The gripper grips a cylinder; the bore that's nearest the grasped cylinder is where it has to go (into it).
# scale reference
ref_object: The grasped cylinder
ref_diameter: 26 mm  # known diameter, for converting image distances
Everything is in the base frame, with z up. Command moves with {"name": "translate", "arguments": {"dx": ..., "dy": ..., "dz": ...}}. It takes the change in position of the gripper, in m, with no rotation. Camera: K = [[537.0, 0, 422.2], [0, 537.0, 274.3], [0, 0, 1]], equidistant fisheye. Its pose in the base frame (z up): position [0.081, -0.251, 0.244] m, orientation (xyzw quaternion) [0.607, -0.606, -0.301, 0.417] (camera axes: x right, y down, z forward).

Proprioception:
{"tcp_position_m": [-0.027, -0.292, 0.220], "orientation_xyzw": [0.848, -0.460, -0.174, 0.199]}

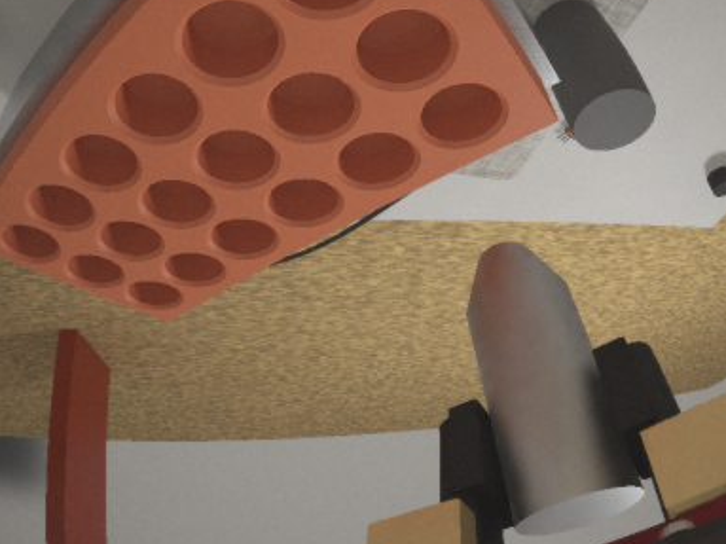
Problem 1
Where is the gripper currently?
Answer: [-0.027, -0.292, 0.220]
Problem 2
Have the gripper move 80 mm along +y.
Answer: {"name": "translate", "arguments": {"dx": 0.000, "dy": 0.080, "dz": 0.000}}
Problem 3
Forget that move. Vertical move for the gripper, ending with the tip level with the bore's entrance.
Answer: {"name": "translate", "arguments": {"dx": 0.000, "dy": 0.000, "dz": -0.064}}
